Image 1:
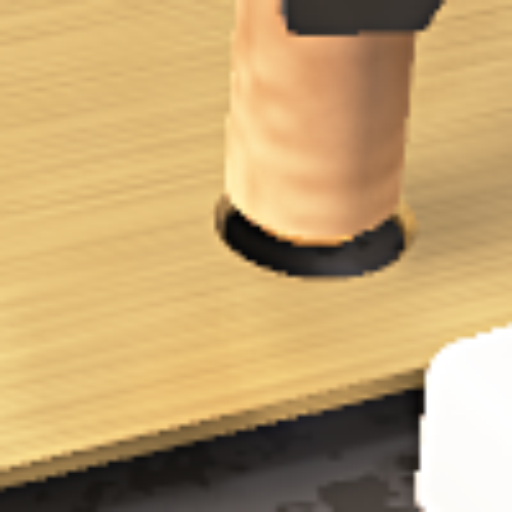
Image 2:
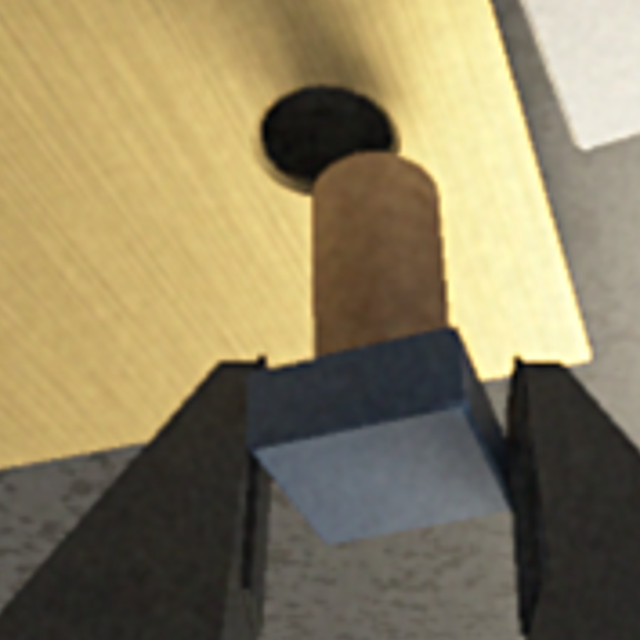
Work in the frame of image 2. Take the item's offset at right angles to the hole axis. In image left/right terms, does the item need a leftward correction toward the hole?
Yes
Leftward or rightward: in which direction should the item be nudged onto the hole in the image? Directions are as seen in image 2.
Leftward
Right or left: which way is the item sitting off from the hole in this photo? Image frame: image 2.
right
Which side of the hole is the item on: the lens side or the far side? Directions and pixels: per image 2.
the far side
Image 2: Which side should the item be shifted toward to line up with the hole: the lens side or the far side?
the lens side
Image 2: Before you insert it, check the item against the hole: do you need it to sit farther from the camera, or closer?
Closer
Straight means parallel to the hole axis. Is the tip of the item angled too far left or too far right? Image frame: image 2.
Too far left
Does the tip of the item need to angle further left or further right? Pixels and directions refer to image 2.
Further right
